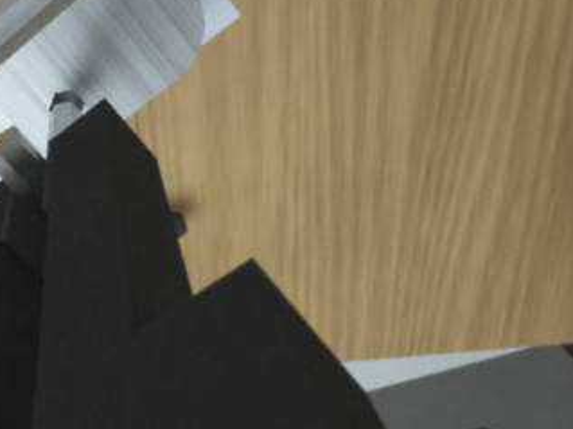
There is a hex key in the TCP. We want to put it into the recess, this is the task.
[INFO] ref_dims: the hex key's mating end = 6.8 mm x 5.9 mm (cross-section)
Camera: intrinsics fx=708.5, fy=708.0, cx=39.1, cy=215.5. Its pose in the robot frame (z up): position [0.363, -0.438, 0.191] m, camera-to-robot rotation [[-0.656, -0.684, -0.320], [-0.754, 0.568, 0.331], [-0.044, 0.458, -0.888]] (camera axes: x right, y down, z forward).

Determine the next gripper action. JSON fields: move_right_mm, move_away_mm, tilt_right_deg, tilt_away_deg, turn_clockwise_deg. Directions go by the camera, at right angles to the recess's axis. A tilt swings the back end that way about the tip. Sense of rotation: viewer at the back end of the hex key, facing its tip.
{"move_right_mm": 0.1, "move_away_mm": -0.1, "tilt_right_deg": 0, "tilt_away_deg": -1, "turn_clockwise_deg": 0}
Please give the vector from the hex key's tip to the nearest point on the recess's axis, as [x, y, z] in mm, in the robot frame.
[0.0, -0.1, 0.0]
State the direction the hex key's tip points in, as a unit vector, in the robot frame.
[0.01, -0.01, -1.00]
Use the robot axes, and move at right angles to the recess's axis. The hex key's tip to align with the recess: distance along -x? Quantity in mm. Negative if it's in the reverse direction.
0.0
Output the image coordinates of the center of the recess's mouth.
(66, 106)
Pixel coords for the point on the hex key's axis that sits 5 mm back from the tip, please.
(65, 124)
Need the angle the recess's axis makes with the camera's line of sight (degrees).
18.5 degrees
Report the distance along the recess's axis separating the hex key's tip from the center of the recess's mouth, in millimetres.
5.8 mm
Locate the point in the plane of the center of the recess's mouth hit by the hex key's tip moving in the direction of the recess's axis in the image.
(66, 106)
